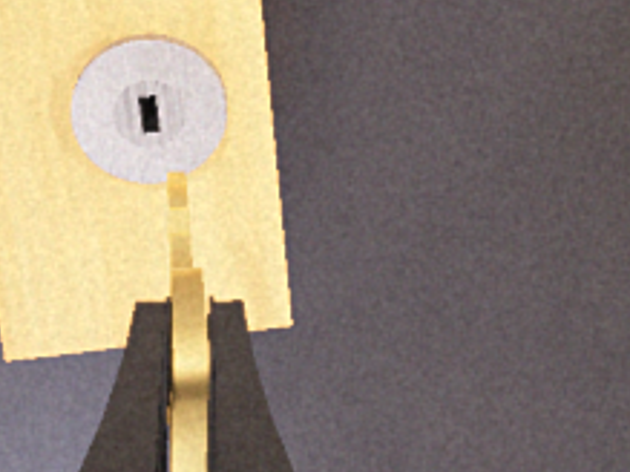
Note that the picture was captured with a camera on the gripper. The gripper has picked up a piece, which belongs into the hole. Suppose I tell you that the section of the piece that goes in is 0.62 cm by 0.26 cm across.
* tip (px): [176, 176]
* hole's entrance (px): [149, 114]
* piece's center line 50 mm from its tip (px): [190, 432]
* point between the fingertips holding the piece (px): [188, 346]
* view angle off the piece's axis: 31.8°
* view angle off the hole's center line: 24.7°
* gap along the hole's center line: 0.0271 m
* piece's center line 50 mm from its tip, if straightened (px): [163, 404]
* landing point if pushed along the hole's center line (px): [180, 100]

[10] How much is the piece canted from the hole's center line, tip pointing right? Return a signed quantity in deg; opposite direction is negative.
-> -3.4

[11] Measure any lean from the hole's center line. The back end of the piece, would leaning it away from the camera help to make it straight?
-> No

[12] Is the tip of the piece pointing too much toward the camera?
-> Yes

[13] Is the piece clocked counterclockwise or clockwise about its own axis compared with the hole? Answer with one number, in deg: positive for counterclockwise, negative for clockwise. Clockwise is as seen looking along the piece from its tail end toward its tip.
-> -7.2

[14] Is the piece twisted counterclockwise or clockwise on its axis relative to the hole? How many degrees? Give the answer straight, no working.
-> clockwise, 7.2°

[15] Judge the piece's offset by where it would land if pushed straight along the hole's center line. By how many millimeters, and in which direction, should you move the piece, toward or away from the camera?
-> 2.8 mm away from the camera
